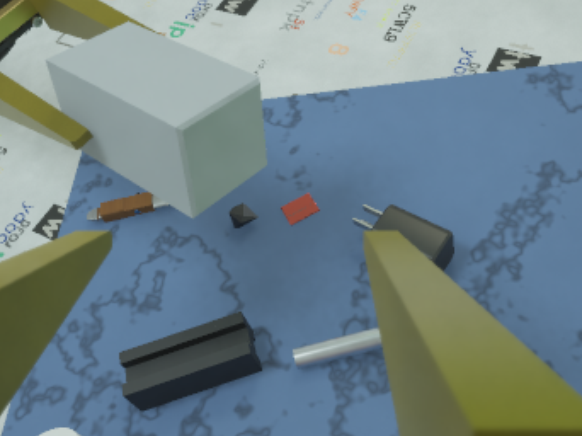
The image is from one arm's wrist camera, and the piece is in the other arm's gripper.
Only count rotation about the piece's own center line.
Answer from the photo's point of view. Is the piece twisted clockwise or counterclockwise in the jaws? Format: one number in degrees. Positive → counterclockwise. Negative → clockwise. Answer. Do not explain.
-17
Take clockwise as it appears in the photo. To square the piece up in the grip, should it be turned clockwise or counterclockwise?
Counterclockwise
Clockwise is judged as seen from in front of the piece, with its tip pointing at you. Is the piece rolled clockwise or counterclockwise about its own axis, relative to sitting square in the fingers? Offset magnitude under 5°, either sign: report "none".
Clockwise
